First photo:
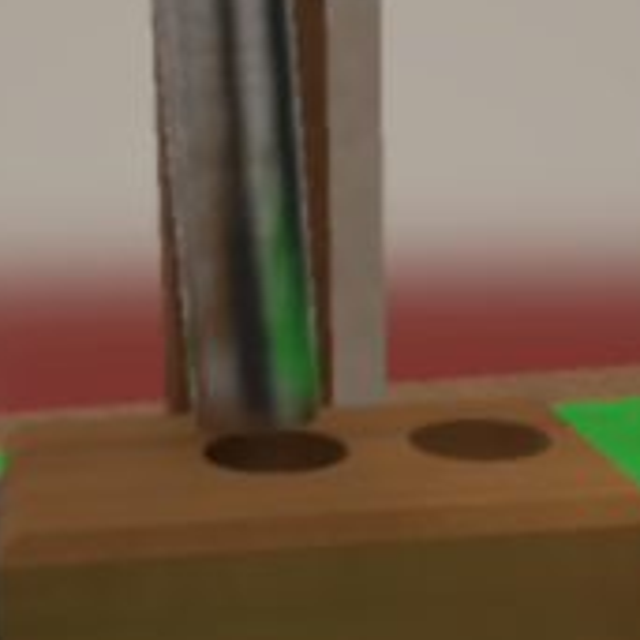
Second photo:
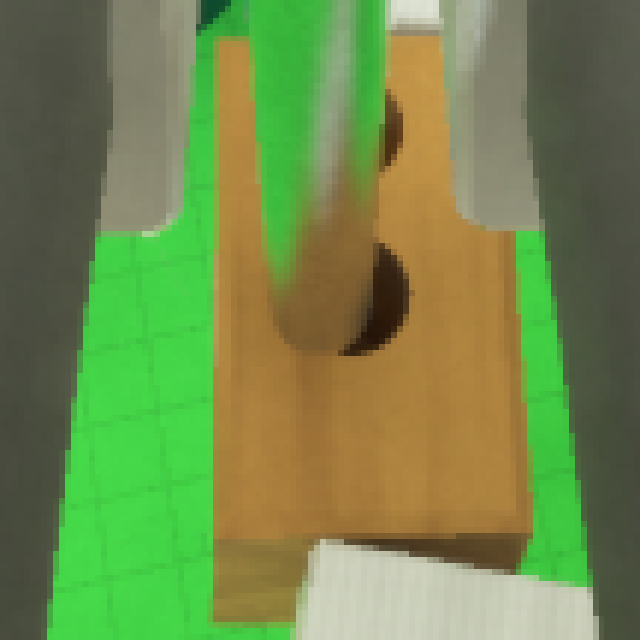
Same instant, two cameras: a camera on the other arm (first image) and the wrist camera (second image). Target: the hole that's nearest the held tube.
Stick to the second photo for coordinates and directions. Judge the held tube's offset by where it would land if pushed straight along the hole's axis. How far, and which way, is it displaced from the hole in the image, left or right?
3 mm left

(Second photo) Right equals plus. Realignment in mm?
3 mm

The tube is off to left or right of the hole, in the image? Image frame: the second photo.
Left

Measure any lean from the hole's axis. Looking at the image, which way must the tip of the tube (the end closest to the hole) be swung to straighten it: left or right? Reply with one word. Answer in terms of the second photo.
left

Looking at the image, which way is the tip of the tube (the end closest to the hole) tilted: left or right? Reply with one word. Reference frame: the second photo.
right

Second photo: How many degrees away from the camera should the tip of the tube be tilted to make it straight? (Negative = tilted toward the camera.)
-4°

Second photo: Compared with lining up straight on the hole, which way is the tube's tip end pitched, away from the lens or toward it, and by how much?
Away from the lens, 4°

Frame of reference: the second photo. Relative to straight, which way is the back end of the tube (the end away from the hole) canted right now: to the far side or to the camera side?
Camera side

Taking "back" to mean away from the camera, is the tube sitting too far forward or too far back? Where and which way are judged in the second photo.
too far forward

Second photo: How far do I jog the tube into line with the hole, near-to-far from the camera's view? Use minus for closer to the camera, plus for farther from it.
+1 mm

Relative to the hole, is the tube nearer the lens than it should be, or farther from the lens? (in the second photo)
Nearer
